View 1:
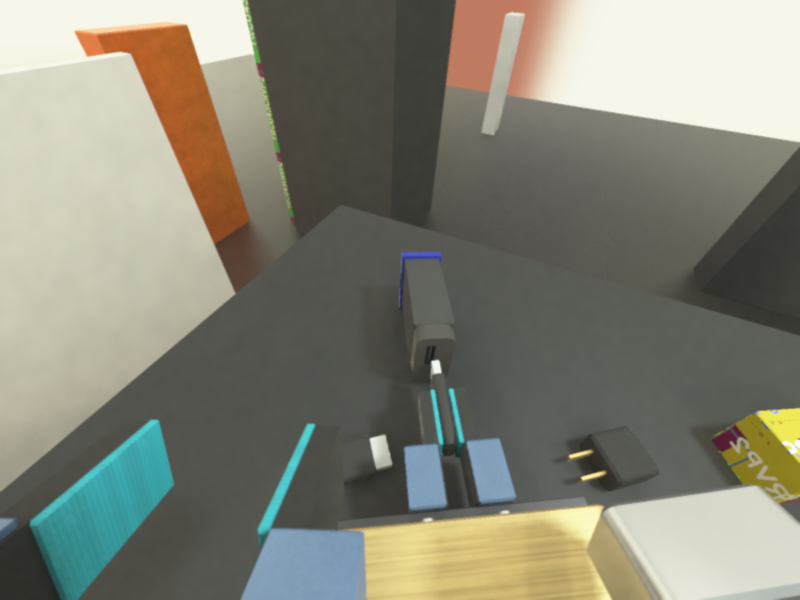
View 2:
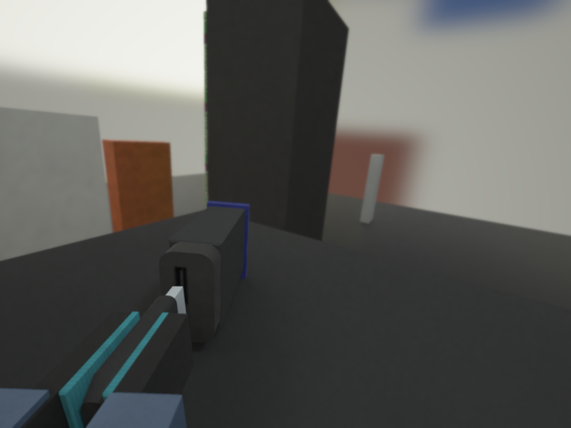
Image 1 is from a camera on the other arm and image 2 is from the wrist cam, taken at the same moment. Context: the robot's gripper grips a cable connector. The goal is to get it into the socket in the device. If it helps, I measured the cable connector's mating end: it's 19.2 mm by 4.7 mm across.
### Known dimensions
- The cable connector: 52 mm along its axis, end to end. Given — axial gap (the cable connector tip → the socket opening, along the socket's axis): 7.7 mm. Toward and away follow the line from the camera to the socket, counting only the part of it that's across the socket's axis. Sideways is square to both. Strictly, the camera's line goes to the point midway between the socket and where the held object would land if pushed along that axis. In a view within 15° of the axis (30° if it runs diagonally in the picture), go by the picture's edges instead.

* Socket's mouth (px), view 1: [429, 355]
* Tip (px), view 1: [434, 368]
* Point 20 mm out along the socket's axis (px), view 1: [434, 381]
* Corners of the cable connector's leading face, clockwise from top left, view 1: [431, 360], [438, 360], [437, 376], [430, 376]
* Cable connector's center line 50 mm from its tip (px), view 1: [448, 446]
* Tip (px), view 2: [180, 304]
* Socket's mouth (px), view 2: [181, 285]
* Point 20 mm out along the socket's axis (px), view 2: [160, 313]
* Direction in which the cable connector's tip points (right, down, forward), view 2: [0.03, -0.28, 0.96]
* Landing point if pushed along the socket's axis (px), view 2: [186, 294]
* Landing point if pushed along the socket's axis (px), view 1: [432, 358]
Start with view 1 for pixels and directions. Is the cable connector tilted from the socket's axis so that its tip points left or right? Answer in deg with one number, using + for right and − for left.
0
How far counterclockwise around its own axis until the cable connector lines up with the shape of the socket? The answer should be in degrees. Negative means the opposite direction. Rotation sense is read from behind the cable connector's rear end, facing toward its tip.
-4
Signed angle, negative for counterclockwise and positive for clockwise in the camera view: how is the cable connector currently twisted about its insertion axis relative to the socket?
-4°
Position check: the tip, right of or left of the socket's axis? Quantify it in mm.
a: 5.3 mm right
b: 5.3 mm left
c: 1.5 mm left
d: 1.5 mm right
d
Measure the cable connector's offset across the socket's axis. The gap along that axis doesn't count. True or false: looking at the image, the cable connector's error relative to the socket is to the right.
True
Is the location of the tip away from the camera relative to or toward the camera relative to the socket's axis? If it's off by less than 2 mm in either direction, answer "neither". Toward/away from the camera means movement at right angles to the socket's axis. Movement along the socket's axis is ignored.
Away
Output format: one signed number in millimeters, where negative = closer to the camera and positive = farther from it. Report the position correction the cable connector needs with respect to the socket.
-5.1
